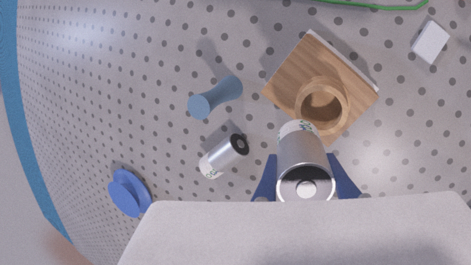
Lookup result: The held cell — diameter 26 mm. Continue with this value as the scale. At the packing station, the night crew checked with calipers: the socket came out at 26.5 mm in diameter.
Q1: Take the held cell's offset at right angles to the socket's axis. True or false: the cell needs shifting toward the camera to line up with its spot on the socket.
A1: True
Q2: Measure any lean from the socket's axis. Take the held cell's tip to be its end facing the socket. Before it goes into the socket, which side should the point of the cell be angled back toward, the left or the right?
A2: It should be angled back toward the right.
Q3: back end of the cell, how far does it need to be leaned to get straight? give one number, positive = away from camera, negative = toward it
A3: +3°
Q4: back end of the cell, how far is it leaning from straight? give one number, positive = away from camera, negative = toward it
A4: -3°
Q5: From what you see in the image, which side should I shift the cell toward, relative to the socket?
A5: The right
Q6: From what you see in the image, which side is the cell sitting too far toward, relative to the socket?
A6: The left
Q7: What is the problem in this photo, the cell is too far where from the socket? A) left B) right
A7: A
